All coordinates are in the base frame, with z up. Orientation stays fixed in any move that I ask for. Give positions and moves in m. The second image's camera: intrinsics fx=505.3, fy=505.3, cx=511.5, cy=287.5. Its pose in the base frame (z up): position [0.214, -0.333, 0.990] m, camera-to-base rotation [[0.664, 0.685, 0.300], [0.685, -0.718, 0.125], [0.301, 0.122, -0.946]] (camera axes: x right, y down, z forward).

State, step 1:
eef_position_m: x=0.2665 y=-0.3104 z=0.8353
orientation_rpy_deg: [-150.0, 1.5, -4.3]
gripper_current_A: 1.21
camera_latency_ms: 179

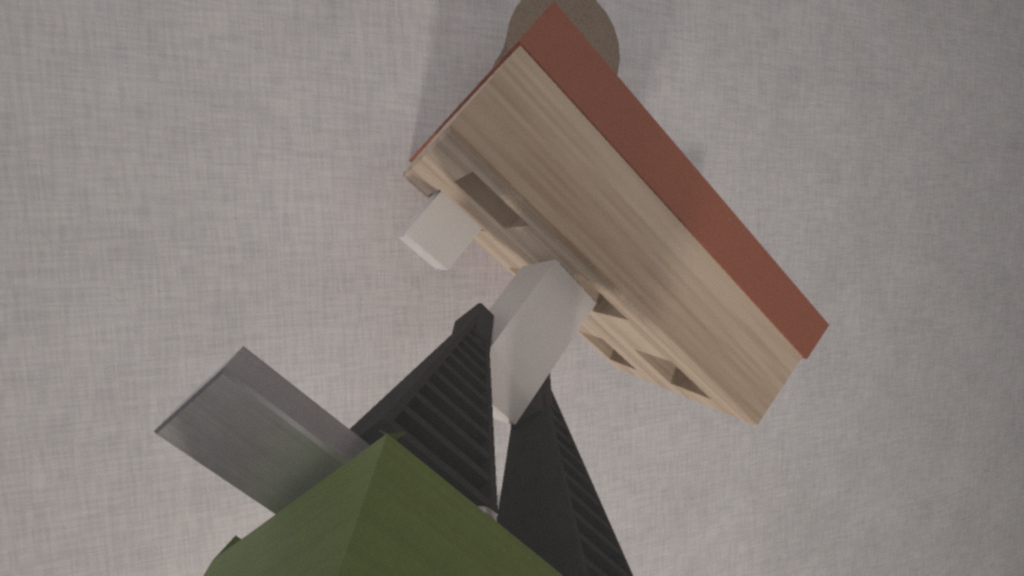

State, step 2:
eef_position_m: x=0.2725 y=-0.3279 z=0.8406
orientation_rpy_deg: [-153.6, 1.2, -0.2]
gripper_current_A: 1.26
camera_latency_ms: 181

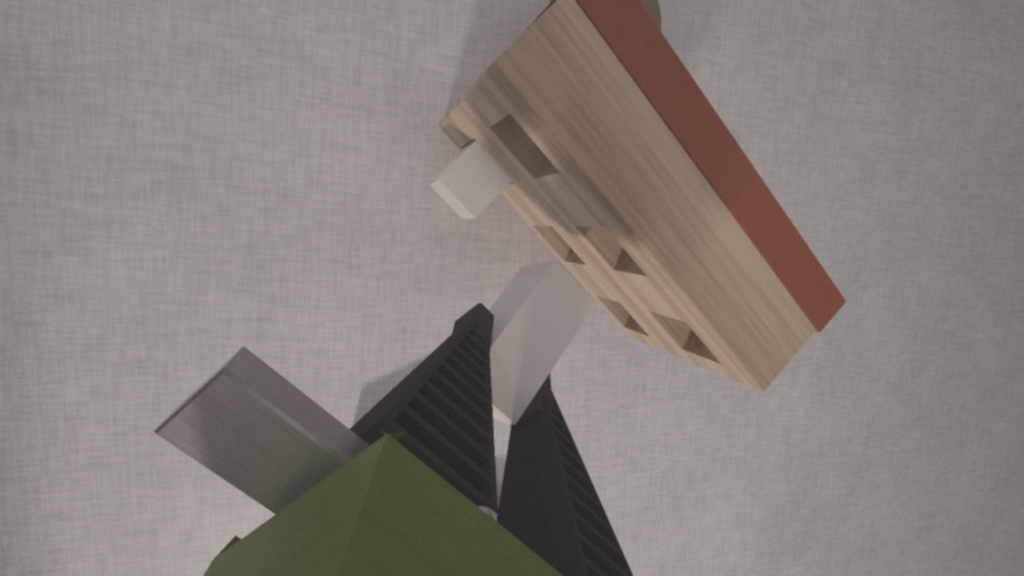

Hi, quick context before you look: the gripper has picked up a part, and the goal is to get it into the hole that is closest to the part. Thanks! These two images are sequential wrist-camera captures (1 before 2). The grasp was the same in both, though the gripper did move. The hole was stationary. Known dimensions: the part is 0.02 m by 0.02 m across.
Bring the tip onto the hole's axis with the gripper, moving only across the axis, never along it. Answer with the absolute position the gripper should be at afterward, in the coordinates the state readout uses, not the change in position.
x=0.2778 y=-0.3279 z=0.8405
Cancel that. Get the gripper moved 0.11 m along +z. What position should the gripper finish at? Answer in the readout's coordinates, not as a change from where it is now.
x=0.2725 y=-0.3279 z=0.9506
